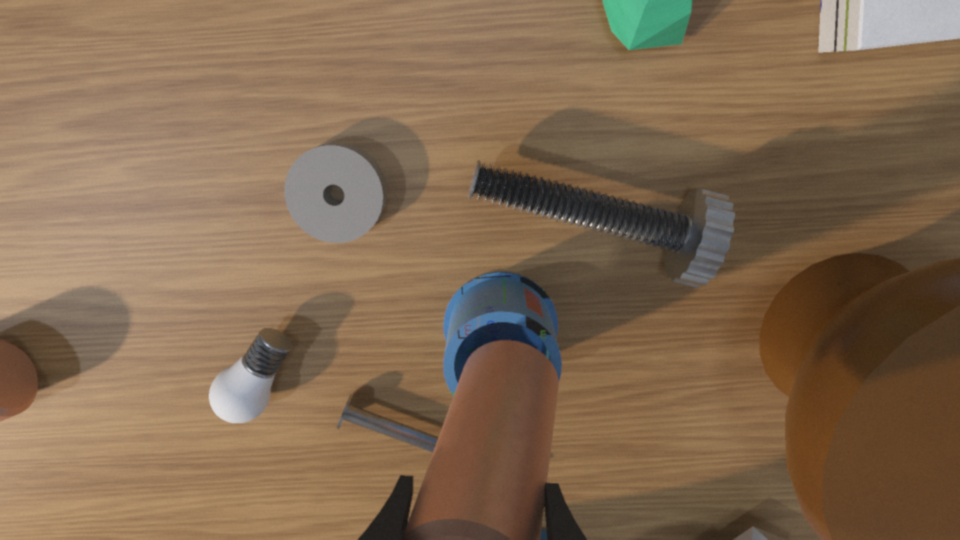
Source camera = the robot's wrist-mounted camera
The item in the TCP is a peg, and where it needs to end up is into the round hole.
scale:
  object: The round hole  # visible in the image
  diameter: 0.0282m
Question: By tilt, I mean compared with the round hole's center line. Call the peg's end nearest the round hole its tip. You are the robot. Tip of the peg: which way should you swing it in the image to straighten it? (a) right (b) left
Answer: b
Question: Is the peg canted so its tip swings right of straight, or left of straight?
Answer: Right
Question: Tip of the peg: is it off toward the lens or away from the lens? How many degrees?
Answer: Toward the lens, 8°
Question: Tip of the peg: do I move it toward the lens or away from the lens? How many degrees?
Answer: Away from the lens, 8°
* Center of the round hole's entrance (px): (502, 367)
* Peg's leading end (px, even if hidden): (511, 377)
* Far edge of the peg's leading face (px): (513, 410)
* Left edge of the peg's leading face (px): (471, 375)
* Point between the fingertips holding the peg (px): (478, 486)
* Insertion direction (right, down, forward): [0.01, -0.30, 0.95]
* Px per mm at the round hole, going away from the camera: 3.1
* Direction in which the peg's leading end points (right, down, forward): [0.18, -0.43, 0.89]
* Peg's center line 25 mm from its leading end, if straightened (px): (514, 424)
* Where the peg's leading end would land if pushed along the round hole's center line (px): (510, 367)
